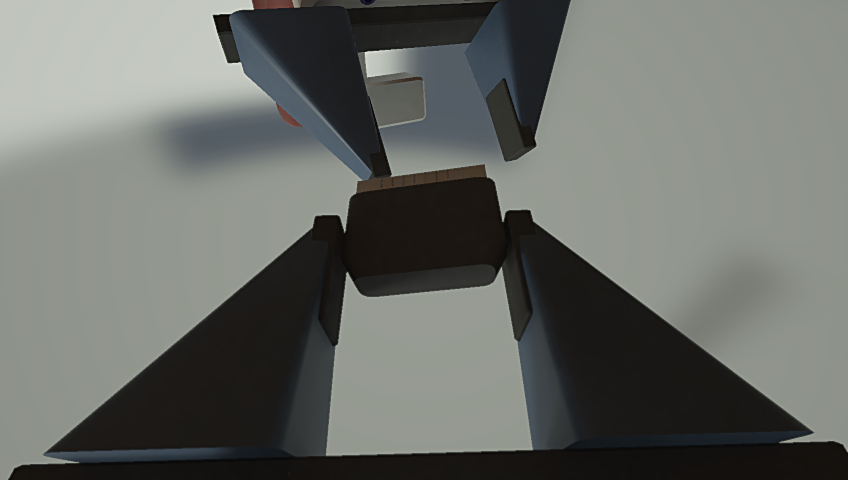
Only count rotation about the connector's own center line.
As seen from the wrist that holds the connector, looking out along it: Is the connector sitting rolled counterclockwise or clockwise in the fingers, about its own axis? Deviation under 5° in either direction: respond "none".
Counterclockwise

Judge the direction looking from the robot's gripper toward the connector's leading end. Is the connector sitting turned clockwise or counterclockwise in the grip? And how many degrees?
Counterclockwise, 8.1°

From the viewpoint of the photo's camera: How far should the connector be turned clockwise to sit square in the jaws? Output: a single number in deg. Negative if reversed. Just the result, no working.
8.1

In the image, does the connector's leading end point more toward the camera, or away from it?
Away

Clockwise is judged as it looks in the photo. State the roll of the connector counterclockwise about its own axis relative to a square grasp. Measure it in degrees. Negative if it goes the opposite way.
8.1
